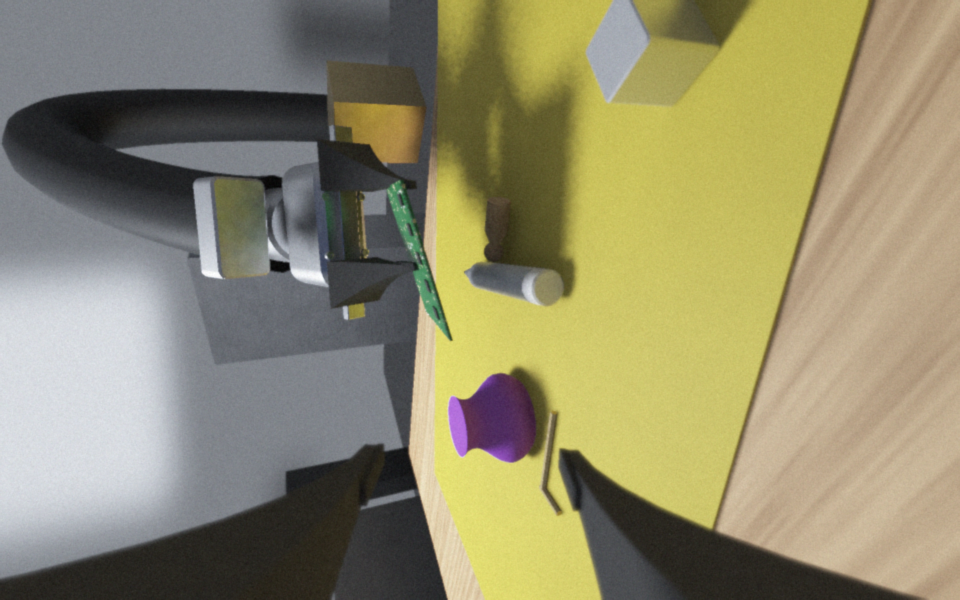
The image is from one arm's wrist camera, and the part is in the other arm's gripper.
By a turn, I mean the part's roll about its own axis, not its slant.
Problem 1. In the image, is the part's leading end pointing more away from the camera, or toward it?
toward

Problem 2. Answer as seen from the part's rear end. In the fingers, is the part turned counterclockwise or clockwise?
clockwise

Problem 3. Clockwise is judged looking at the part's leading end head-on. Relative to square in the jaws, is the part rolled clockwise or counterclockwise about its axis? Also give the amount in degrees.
counterclockwise, 15°
